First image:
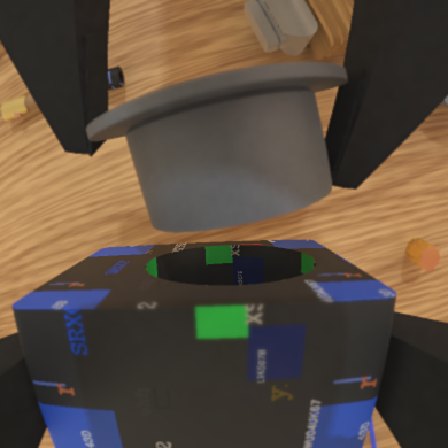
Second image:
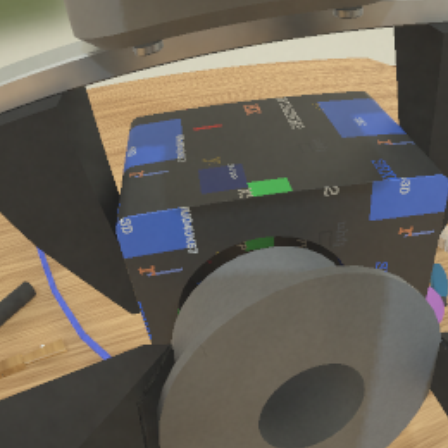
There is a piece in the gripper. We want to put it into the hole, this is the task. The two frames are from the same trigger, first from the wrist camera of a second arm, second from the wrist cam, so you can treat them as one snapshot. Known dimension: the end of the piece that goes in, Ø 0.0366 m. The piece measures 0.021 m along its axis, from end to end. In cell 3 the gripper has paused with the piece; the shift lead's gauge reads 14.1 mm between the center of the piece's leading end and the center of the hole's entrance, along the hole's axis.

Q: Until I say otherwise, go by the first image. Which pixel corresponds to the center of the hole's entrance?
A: (230, 260)
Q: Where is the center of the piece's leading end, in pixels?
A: (240, 199)
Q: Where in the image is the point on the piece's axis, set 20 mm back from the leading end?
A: (216, 101)
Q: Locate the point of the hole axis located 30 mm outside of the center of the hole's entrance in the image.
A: (224, 127)
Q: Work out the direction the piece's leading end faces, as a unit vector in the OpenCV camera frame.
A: [0.25, 0.89, 0.38]
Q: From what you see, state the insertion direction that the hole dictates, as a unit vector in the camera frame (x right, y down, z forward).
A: [0.05, 0.96, 0.26]
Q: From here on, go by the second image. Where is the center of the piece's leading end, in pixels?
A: (266, 333)
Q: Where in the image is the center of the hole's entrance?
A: (266, 308)
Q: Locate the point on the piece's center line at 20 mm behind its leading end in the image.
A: (311, 405)
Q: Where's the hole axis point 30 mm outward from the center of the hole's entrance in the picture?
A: (296, 423)
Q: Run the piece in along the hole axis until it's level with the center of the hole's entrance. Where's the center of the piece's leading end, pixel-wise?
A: (254, 284)
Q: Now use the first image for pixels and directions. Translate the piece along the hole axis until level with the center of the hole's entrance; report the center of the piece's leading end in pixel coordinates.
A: (242, 268)
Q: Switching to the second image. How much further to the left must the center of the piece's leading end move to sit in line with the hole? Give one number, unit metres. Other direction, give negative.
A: -0.001
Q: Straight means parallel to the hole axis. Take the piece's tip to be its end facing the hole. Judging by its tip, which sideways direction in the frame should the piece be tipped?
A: Right
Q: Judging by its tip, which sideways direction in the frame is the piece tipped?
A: Left
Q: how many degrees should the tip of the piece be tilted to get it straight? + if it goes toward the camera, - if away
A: +7°
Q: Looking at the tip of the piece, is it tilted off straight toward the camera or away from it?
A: Away
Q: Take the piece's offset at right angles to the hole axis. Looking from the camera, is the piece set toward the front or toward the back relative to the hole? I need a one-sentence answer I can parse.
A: It is set toward the front.
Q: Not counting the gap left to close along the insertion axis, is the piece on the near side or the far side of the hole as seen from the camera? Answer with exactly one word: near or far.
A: near
